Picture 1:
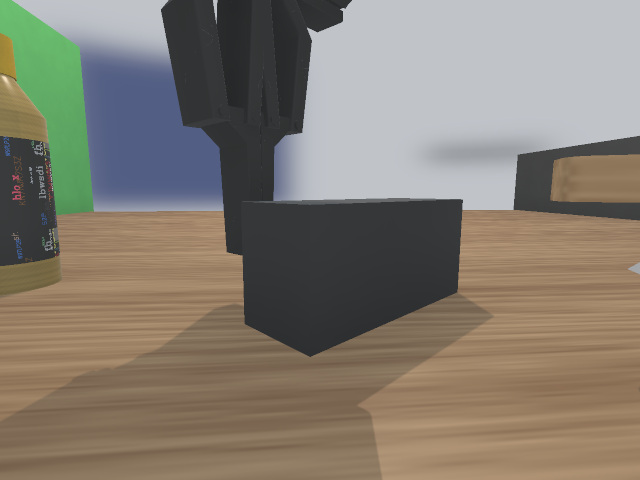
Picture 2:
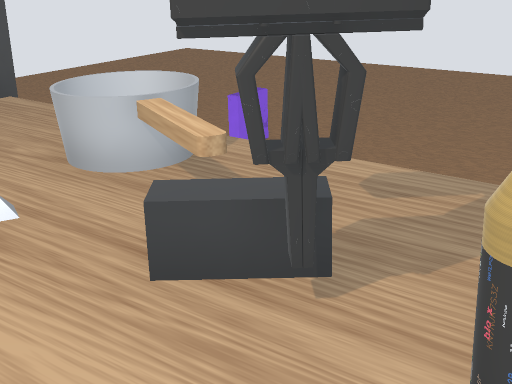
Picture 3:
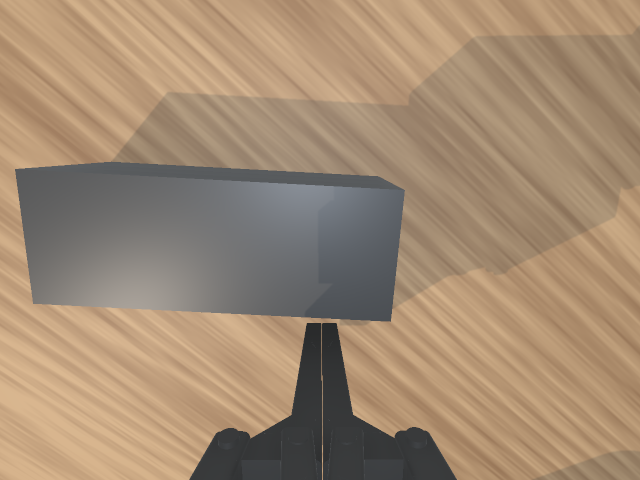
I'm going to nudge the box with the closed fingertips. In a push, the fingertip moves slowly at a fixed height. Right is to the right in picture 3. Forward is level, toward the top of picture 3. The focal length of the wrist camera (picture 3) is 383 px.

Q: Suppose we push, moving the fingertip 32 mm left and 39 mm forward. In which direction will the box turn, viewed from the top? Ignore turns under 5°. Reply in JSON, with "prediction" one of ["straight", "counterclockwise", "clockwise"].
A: {"prediction": "straight"}

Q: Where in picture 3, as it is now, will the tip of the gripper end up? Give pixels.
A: [231, 250]
